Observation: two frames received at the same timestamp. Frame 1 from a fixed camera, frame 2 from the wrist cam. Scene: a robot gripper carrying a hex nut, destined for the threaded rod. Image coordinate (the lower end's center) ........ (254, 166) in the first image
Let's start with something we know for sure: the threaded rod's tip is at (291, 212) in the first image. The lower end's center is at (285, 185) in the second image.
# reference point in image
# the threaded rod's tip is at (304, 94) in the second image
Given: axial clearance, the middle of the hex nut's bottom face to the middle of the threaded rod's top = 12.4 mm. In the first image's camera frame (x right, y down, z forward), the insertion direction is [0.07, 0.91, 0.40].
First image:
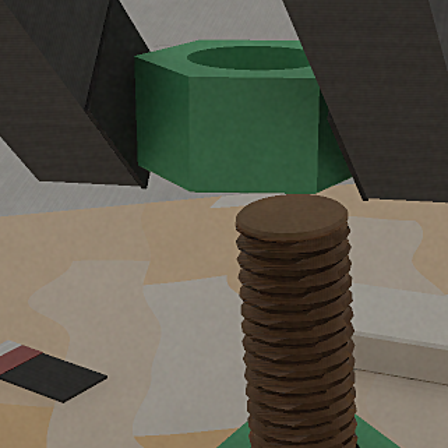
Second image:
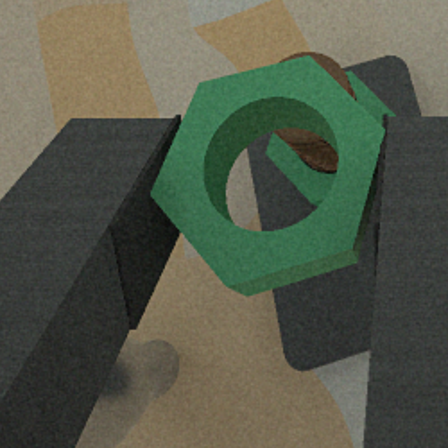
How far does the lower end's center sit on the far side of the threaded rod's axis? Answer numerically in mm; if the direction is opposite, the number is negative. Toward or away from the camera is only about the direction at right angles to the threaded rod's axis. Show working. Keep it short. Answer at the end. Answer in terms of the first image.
The first image: lower end at (254, 166), threaded rod at (291, 212)
The second image: lower end at (285, 185), threaded rod at (304, 94)
Let g be the gap along the axis, d the offset away from the first image's camera, and s the offset to the right in the first image
s ≈ -4.5 mm
In the first image it looks 5.9 mm out along the axis: 0.93 g + 0.37 d = 5.9
In the second image it looks -9.1 mm out along the axis: 0.28 g + 0.91 d - 0.31 s = -9.1
Solving: g = 12.5 mm, d = -15.4 mm
So: -15.4
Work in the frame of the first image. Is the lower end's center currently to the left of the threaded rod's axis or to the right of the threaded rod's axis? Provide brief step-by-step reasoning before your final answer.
Lower end at (254, 166), threaded rod at (291, 212)
Gap along the axis ≈ 12.4 mm
Pushed straight on, it lands at (260, 259)
Its miss has a component of 34.0 px to the left
Scale that way ≈ 7.61 px/mm
Offset = 34.0 / 7.61 = 4.5 mm
So: Left
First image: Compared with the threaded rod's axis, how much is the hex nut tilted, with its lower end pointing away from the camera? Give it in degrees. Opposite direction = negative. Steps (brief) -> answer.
If it were straight, the hex nut would be seen about 70° from end-on
It's seen about 76° from end-on
Its tail end leans 76 - 70 = 6° further from the camera, so its lower end points nearer to the camera
So: -6
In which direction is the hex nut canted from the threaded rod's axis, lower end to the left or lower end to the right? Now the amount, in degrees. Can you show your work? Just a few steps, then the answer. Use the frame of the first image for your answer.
Lower end at (254, 166)
10 mm back along its center line: (255, 87)
If it were straight, that would be at (249, 89)
The difference has a component of 5.7 px to the right
At about 8.24 px/mm, that's 5.7 / 8.24 = 0.7 mm
Its tail end leans asin(0.7 / 10) = 4° that way, so its lower end points to the left
So: Left, 4°
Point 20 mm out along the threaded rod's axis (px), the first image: (284, 70)
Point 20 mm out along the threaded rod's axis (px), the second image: (283, 62)
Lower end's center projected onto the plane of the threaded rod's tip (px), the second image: (299, 193)
